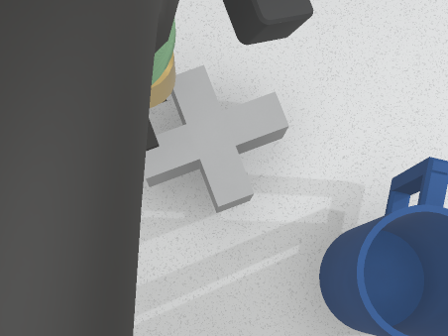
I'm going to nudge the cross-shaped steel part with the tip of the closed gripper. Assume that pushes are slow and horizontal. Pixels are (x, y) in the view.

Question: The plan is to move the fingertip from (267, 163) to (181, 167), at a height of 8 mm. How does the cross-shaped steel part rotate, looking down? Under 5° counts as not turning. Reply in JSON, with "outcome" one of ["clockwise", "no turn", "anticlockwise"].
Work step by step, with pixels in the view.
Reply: In the view, it goes mostly left.
The center of mass is at (210, 140).
The push's line passes below the center of mass.
Pushing left, below the center of mass, turns it clockwise.
Answer: {"outcome": "clockwise"}
